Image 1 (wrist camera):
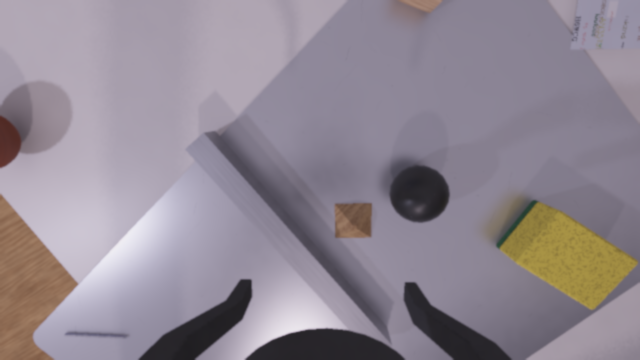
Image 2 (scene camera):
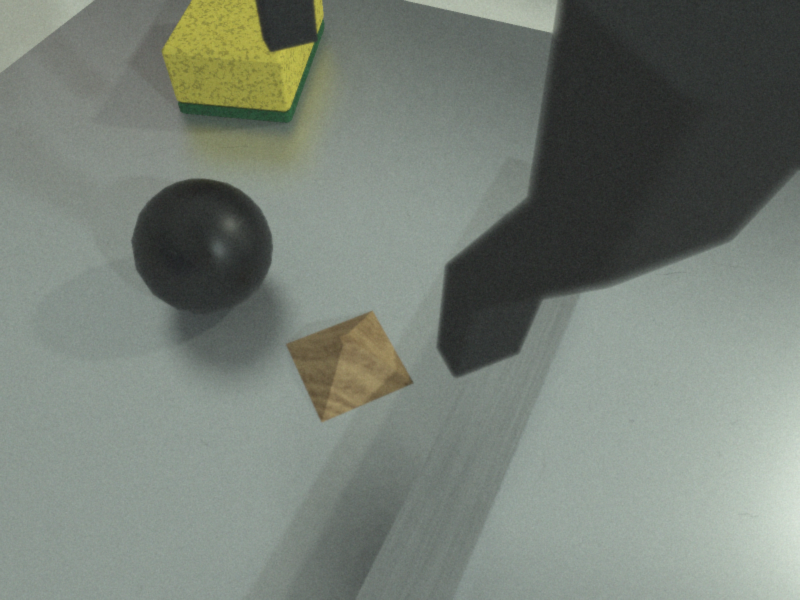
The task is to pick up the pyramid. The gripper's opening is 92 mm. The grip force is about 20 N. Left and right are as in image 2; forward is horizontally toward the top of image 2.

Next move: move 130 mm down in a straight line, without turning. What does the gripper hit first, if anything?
The solid steel bar
